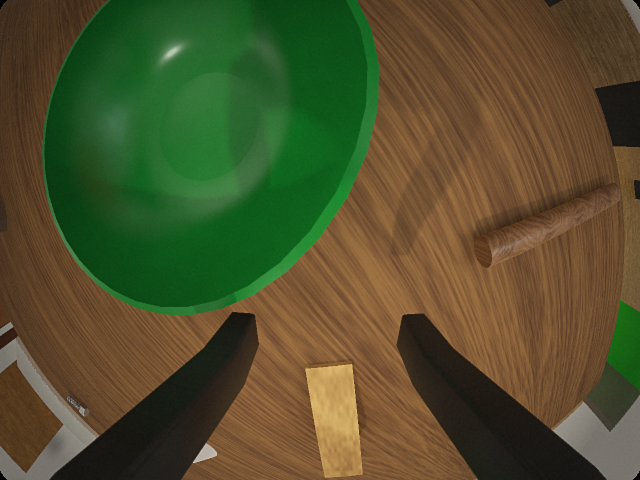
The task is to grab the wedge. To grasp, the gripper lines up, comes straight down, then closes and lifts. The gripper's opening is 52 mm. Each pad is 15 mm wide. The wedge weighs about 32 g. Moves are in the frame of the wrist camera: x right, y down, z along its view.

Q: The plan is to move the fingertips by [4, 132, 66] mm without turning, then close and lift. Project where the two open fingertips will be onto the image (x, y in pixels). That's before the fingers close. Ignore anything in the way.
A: [296, 444] and [361, 443]

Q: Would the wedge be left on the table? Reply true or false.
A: false

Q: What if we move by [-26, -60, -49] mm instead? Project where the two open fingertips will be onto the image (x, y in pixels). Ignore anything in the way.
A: [99, 121] and [337, 80]

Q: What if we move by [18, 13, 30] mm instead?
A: [309, 334] and [412, 331]
